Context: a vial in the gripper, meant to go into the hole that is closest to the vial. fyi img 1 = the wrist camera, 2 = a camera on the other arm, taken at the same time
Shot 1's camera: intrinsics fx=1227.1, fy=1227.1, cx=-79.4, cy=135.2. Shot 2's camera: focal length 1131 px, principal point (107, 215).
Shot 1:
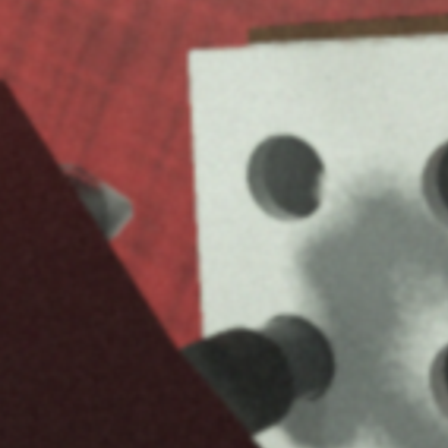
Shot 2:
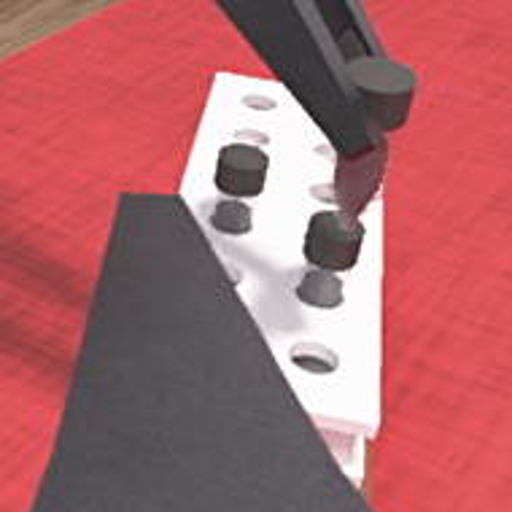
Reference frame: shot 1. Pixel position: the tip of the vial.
(122, 210)
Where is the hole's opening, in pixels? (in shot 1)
(285, 178)
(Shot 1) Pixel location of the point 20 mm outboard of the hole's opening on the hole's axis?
(207, 197)
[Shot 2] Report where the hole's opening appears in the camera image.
(314, 357)
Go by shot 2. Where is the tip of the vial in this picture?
(346, 226)
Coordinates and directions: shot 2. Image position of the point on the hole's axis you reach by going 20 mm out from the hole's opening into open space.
(330, 291)
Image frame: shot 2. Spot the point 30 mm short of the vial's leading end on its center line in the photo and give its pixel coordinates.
(372, 111)
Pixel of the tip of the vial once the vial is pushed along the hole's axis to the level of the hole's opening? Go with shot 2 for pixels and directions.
(312, 360)
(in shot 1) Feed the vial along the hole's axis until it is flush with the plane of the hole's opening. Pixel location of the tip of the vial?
(286, 170)
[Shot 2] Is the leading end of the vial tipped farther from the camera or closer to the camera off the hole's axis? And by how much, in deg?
farther, 4.9°
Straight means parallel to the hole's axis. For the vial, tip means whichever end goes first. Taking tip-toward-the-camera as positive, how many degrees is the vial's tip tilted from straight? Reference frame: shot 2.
-4.9 degrees
